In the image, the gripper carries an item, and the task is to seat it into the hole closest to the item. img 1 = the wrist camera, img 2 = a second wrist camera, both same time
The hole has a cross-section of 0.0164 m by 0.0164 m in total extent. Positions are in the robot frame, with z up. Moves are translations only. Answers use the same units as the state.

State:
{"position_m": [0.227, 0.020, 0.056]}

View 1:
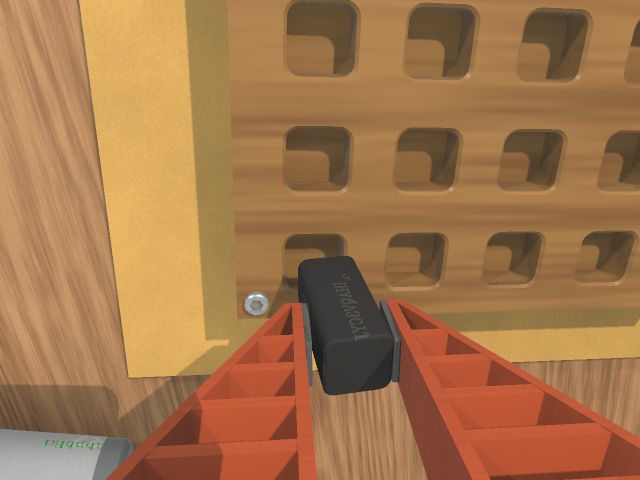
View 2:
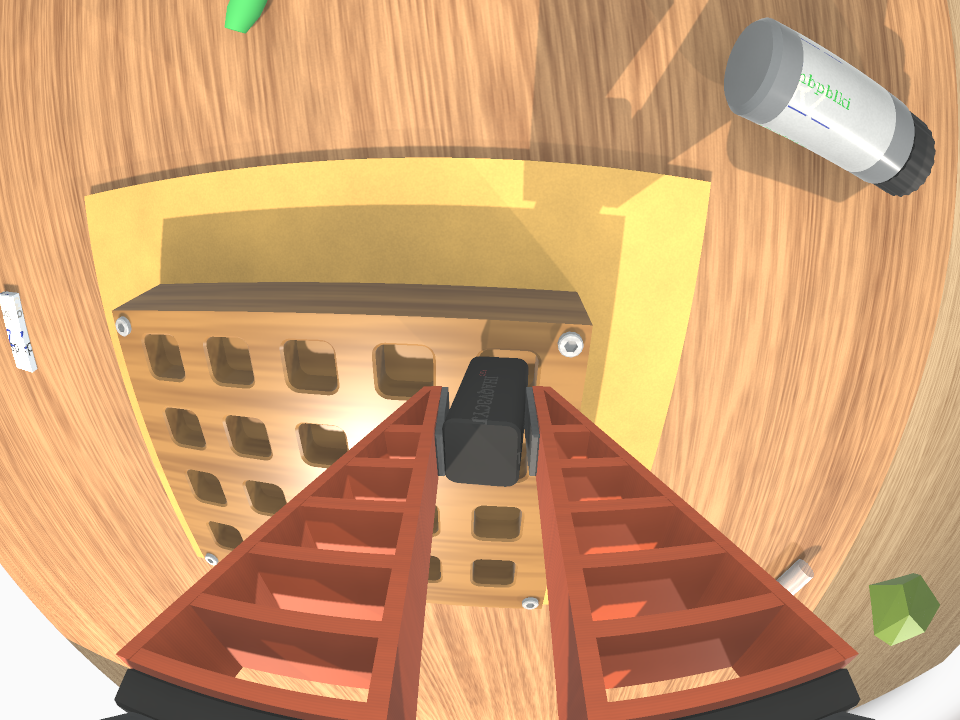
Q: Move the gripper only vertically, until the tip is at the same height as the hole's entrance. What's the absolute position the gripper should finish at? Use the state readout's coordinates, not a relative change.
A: [0.227, 0.020, 0.049]
